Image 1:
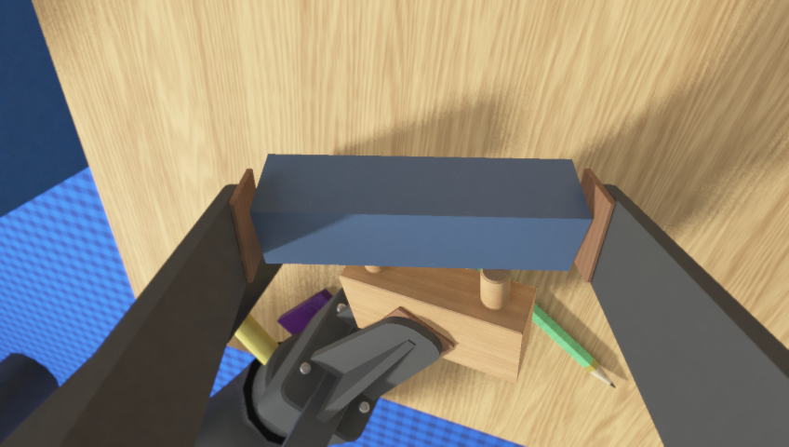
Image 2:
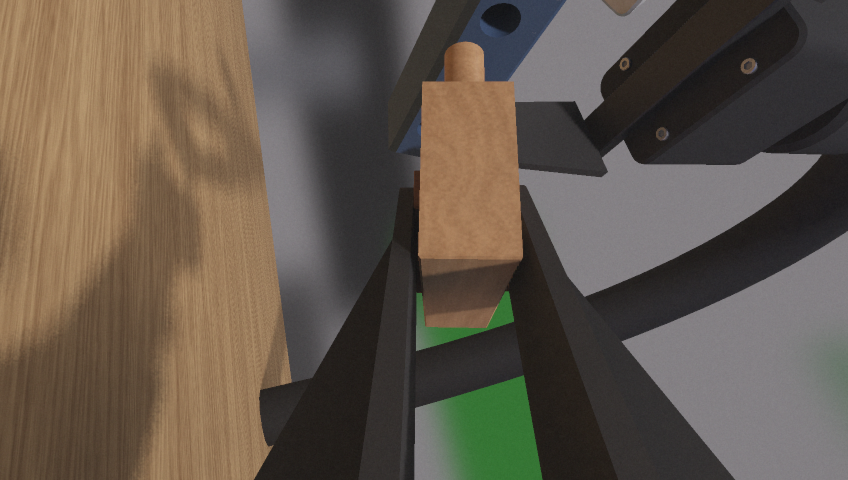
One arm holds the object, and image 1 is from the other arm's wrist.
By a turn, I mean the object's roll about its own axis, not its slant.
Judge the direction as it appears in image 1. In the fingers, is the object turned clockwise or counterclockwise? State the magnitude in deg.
0 degrees
